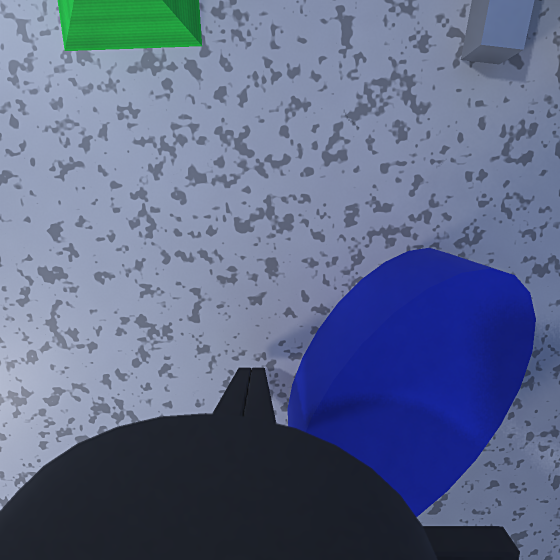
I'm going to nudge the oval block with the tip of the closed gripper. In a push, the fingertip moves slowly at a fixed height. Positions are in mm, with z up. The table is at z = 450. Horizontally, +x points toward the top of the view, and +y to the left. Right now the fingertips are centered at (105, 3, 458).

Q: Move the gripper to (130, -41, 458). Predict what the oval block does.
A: It slides, and turns clockwise by about 20° (seen from above).

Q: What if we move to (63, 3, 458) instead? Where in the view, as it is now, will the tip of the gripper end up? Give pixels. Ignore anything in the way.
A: (253, 464)
